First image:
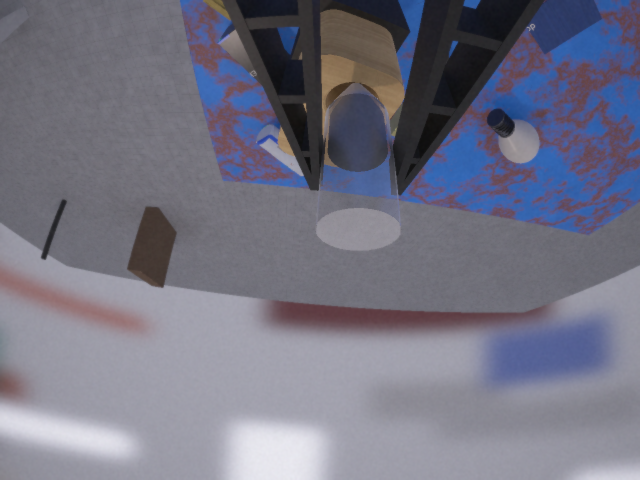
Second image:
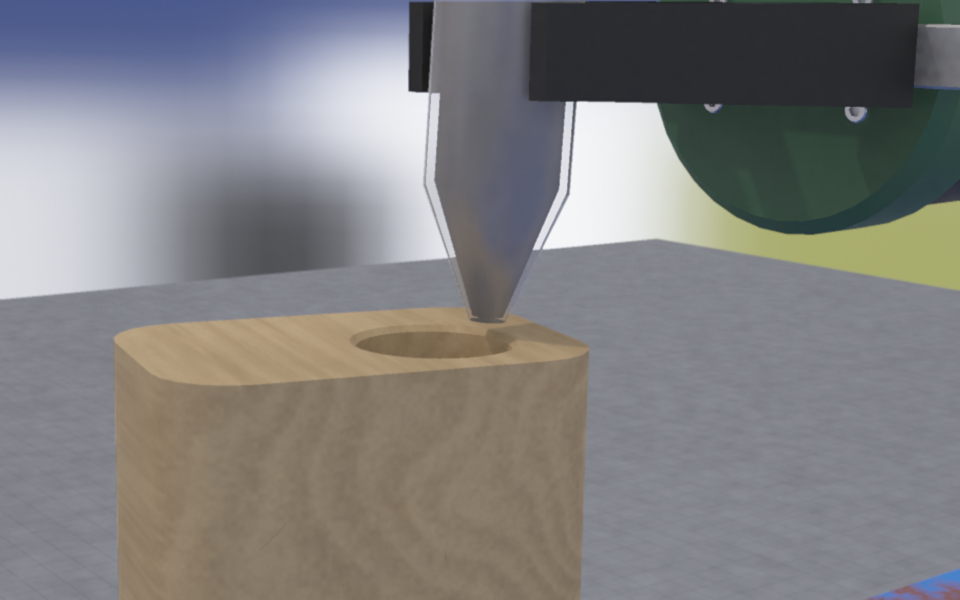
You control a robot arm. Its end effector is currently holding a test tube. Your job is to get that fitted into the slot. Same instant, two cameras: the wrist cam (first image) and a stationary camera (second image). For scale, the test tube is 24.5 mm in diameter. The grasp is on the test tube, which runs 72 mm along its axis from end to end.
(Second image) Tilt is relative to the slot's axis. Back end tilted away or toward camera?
away

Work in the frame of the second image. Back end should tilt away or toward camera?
toward

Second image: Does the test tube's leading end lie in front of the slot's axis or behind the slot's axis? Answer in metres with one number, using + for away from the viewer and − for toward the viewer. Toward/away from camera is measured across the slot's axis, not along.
0.0076

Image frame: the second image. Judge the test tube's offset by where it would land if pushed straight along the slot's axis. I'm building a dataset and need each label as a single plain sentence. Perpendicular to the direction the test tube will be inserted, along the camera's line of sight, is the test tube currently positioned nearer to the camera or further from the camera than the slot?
It is positioned further from the camera.

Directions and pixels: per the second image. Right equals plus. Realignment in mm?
-8.7 mm

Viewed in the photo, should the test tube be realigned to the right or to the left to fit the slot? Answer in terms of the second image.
Left

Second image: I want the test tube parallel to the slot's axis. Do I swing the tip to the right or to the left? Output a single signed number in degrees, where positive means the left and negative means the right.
-3

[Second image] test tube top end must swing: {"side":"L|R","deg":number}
{"side":"L","deg":3}
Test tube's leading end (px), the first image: (355, 88)
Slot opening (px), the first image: (352, 104)
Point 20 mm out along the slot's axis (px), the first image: (352, 134)
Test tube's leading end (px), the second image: (487, 320)
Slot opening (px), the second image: (434, 340)
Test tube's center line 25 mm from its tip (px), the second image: (497, 171)
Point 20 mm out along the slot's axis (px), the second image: (436, 218)
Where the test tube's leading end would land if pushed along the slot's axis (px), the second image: (487, 332)
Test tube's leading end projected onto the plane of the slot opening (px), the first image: (355, 85)
